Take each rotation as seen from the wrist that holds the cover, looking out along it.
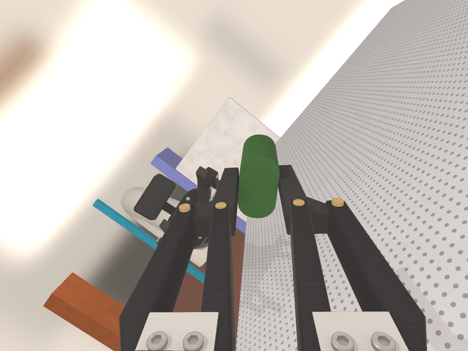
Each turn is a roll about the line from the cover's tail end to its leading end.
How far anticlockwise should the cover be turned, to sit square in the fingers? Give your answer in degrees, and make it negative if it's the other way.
+7

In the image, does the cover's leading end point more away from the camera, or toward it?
Away
